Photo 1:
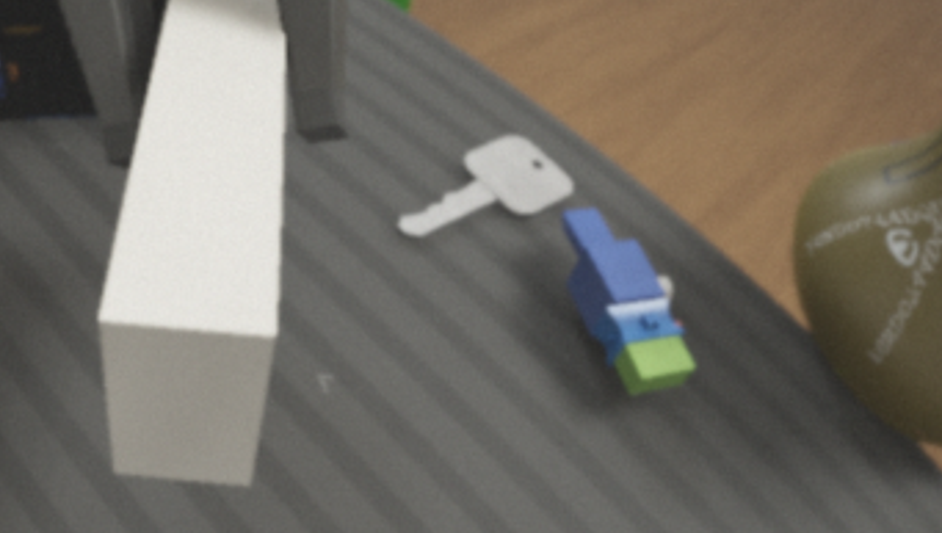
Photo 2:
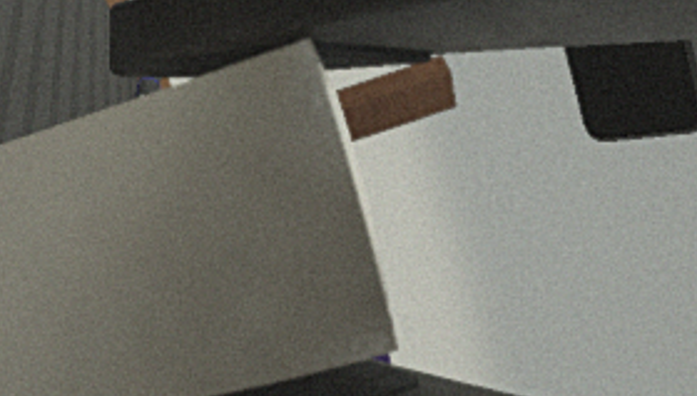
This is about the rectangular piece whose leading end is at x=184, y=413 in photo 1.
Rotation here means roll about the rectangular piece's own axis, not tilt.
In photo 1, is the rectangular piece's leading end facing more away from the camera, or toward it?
Toward
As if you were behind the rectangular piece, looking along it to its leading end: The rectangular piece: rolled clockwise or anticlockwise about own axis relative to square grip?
Anticlockwise
